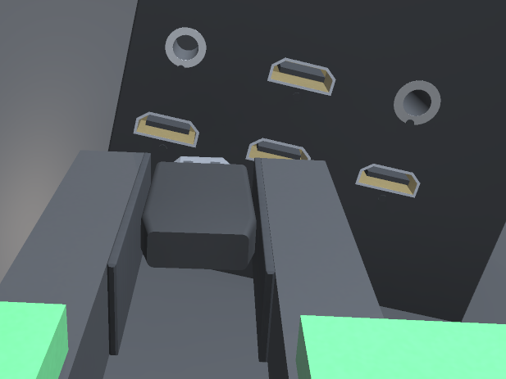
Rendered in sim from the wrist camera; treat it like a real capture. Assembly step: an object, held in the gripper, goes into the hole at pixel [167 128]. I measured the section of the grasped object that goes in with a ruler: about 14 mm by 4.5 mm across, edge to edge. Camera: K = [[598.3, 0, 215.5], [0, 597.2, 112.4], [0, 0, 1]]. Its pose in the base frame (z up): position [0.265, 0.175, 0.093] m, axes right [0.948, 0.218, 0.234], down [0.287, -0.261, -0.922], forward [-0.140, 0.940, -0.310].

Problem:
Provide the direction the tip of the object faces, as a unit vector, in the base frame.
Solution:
[-0.21, 0.97, -0.09]
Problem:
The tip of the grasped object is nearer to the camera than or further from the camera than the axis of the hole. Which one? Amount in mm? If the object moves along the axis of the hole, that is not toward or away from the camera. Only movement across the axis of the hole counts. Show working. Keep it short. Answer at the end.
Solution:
Tip at (201, 165), hole at (167, 128)
Gap along the axis ≈ 11.5 mm
Pushed straight in, it lands at (203, 147)
Its miss has a component of 12.5 px further from the camera
Scale that way ≈ 3.7 px/mm
Offset = 12.5 / 3.7 = 3.4 mm
=> Further, 3.4 mm
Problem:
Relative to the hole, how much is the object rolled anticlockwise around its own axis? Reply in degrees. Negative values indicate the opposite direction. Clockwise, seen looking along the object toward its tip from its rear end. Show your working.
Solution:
Across its tip, its midline runs from (171, 164) to (231, 166)
Matched to the hole, that would run from (172, 159) to (230, 172)
So it's rolled about 11° anticlockwise
=> +11
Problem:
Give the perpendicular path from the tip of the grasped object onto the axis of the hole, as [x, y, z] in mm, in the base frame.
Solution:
[-9.7, -2.1, 2.8]
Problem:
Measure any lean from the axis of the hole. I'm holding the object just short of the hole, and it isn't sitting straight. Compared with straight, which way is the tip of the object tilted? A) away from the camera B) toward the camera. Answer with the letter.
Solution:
A
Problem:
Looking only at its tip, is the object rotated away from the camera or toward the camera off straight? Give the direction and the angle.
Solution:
Away from the camera, 5°
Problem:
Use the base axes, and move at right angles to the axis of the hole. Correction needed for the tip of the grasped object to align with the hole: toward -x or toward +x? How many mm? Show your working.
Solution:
Move to the right ≈ -9.8 mm, along [0.98, 0.21, 0.05]
Move further from the camera ≈ -3.4 mm, along [0.05, 0.01, -1.00]
x: -9.8 × 0.98 + -3.4 × 0.05 = -9.8 mm
=> -x, 9.8 mm
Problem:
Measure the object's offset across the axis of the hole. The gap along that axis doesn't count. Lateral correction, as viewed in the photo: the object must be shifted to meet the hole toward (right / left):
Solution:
Left
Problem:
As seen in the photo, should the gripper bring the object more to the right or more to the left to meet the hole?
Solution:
It should bring it more to the left.
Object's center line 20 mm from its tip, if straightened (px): (197, 205)
